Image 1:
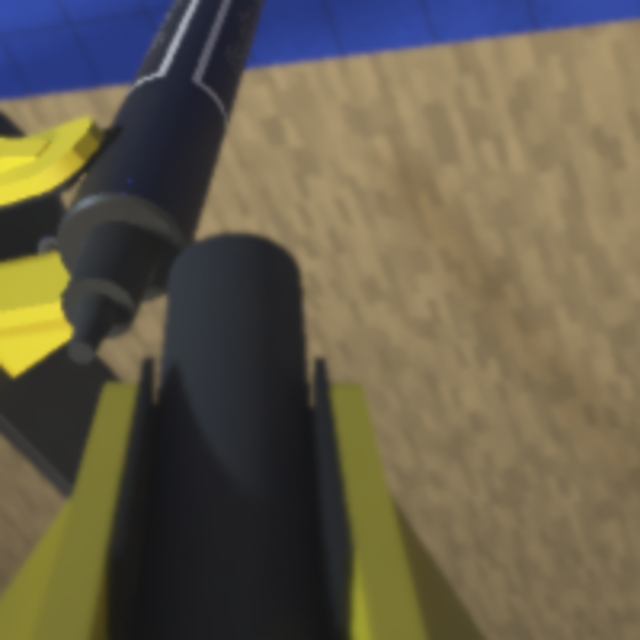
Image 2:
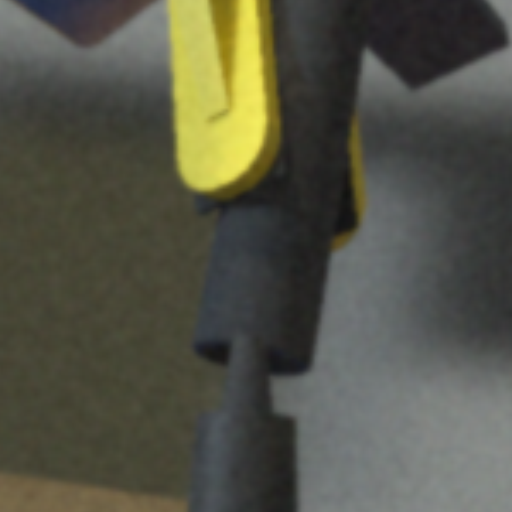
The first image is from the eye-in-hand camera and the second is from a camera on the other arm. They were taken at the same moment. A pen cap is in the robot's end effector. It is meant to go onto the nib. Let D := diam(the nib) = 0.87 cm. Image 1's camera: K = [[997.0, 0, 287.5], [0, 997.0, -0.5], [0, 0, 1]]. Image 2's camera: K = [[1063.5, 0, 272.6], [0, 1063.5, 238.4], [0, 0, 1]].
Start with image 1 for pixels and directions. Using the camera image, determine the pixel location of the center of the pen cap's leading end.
(235, 281)

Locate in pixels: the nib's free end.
(81, 353)

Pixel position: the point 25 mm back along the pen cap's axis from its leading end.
(231, 543)

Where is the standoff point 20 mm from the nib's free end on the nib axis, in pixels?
(9, 533)

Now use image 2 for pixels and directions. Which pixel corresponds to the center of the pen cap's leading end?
(251, 360)

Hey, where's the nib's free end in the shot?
(249, 338)

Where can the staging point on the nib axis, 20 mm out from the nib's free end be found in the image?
(259, 108)

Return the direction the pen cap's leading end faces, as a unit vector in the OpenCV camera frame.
[-0.17, 0.92, -0.34]

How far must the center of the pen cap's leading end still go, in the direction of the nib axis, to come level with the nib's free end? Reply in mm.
1.7 mm

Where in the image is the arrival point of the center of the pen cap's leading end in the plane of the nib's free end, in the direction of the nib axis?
(250, 377)

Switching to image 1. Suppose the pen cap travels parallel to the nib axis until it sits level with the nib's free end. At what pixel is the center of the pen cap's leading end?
(238, 269)

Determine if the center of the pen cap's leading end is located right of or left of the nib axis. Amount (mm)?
Right, 11.8 mm

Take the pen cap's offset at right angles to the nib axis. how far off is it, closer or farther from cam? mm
closer, 15.1 mm

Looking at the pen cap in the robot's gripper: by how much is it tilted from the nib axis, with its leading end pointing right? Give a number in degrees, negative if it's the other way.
-8

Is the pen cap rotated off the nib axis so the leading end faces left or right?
Left

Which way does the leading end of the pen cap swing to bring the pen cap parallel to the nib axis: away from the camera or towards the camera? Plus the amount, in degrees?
Away, 2 degrees

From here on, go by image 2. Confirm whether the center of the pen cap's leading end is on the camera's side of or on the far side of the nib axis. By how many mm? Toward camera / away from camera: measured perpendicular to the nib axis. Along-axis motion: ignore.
Far side, 19.1 mm

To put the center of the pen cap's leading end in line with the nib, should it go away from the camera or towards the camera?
Towards

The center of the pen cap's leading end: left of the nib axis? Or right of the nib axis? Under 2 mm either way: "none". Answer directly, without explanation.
none

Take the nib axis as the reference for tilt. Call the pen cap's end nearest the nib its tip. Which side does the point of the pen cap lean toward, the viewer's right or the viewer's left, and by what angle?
The viewer's left, 8°

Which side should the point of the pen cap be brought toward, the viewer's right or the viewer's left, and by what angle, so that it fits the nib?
The viewer's right, 8°
